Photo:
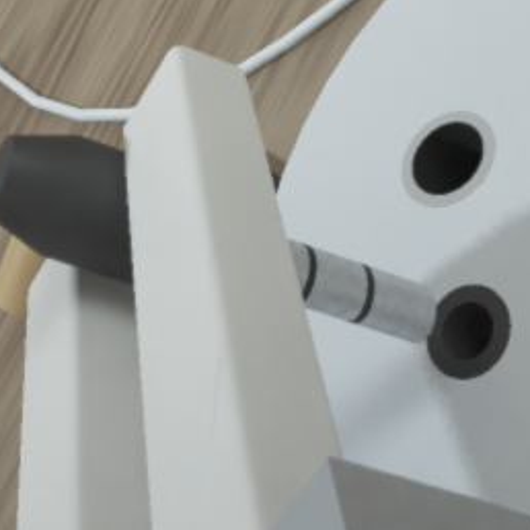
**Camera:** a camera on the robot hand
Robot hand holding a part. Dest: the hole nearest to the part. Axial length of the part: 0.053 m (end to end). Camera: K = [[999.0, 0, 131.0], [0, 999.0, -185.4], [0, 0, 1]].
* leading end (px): [424, 315]
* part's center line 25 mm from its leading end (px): [234, 252]
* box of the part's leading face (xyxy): [413, 295, 436, 336]
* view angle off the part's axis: 54.5 degrees
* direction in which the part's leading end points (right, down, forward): [0.90, 0.39, 0.21]
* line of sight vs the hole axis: 40.9 degrees
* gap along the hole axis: 6 mm
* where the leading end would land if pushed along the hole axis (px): [456, 343]
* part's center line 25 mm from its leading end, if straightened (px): [289, 196]
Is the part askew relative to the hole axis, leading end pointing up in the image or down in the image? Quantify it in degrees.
19.8 degrees up
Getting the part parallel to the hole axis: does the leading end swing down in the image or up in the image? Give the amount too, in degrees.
19.8 degrees down
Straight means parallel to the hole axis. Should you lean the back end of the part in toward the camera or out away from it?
toward
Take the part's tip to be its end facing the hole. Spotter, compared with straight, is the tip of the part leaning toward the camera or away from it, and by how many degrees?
Toward the camera, 9.0°
